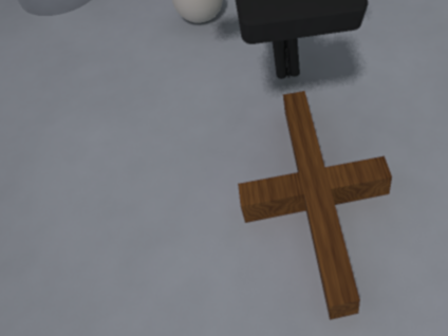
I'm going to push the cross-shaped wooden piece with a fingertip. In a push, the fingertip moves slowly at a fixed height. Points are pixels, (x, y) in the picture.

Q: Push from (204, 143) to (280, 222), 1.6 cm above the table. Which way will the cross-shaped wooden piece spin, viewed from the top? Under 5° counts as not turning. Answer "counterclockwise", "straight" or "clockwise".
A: counterclockwise
